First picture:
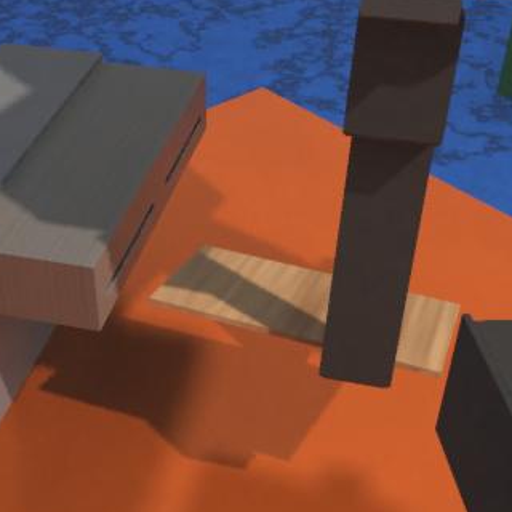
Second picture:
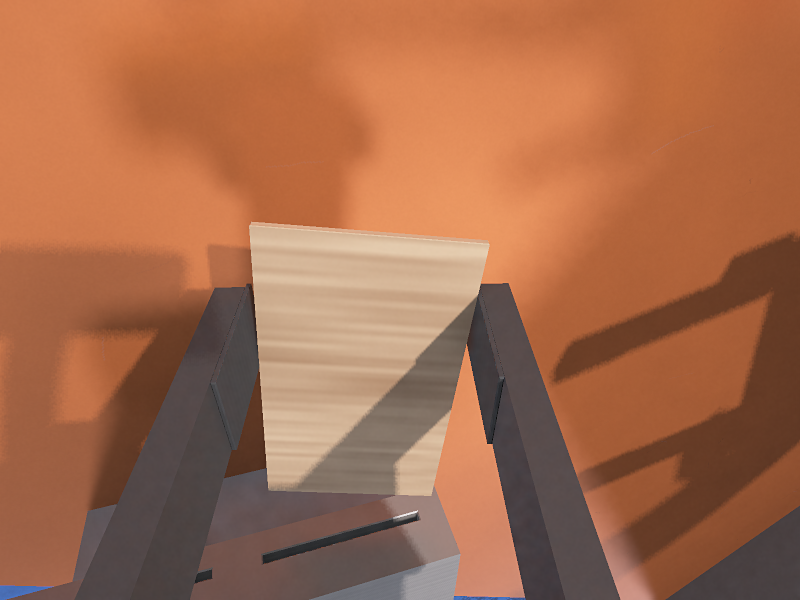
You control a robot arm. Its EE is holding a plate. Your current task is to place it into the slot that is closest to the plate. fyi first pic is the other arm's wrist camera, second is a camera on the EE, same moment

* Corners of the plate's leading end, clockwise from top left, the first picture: (148, 297), (203, 244), (202, 250), (147, 302)
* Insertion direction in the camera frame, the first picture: [-0.96, -0.17, 0.22]
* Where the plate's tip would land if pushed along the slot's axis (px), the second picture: (353, 520)
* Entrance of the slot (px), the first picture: (132, 245)
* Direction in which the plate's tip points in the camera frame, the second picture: [-0.10, 0.82, 0.56]
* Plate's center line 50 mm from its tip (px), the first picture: (310, 304)
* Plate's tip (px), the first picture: (177, 272)
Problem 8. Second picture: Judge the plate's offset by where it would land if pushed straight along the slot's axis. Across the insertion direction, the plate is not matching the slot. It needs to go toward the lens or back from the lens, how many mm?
Toward the lens, 5 mm.
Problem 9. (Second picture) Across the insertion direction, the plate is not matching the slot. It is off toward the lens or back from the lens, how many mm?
Back from the lens, 5 mm.
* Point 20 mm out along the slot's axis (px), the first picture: (184, 253)
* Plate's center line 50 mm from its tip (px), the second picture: (359, 384)
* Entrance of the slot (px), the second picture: (343, 536)
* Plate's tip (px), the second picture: (351, 490)
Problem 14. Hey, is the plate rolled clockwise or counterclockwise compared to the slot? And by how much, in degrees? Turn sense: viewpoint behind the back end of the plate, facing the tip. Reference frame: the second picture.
Clockwise, 15°
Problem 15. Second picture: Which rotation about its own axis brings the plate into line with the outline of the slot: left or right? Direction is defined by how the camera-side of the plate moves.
Right
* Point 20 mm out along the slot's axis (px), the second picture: (339, 505)
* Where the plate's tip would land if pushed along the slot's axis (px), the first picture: (128, 264)
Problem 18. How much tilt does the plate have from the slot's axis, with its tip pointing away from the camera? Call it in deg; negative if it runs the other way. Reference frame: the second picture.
-2
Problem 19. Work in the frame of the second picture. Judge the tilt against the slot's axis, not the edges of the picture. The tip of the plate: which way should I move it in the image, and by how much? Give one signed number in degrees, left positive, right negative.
-6°
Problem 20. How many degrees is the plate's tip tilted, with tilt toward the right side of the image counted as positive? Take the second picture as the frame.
-6°
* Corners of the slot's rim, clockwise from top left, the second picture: (262, 554), (417, 511), (419, 519), (262, 563)
